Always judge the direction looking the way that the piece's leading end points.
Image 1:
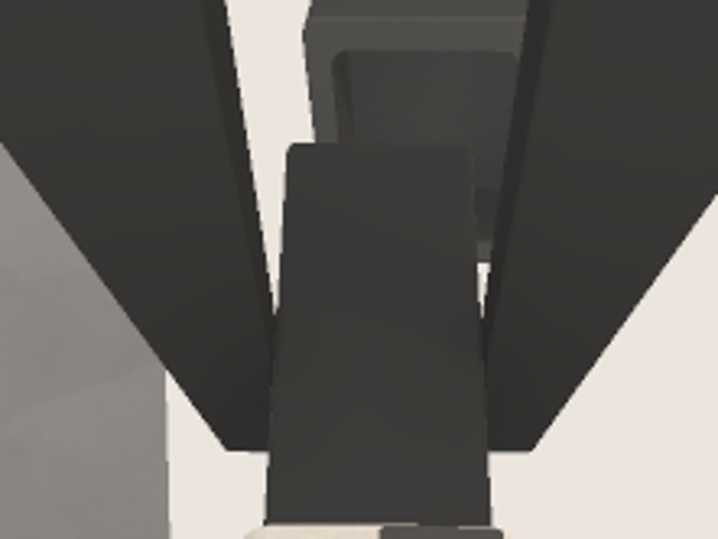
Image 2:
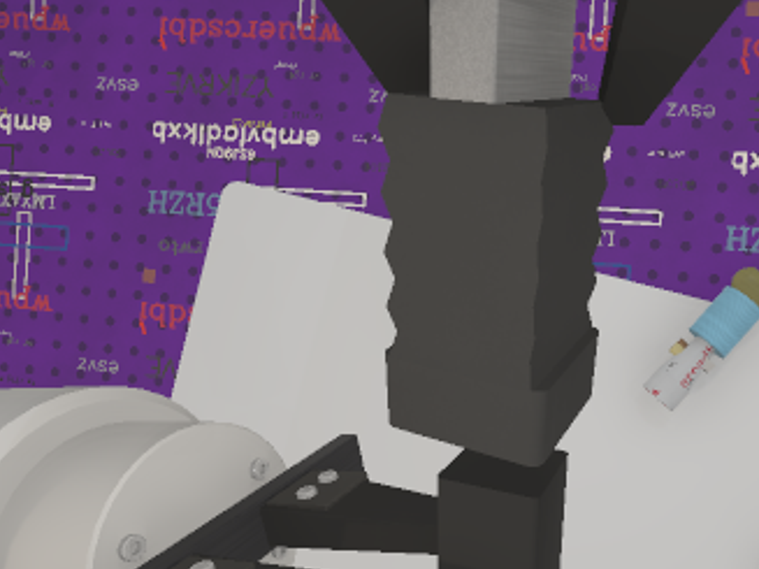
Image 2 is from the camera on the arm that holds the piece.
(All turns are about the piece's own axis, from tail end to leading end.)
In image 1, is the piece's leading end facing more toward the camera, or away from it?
Toward
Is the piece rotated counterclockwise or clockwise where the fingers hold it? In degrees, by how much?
Clockwise, 23 degrees
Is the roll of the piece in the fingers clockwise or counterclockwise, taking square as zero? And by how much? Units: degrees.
Clockwise, 23 degrees
